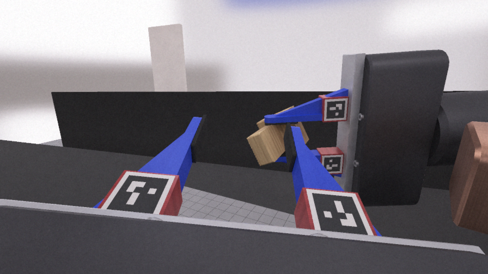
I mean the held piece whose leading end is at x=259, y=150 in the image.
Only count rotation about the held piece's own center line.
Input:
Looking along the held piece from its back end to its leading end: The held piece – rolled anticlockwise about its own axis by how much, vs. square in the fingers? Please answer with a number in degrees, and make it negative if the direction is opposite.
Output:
-25
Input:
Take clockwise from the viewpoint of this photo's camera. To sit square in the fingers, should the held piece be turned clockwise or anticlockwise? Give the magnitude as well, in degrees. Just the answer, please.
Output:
Clockwise, 25°
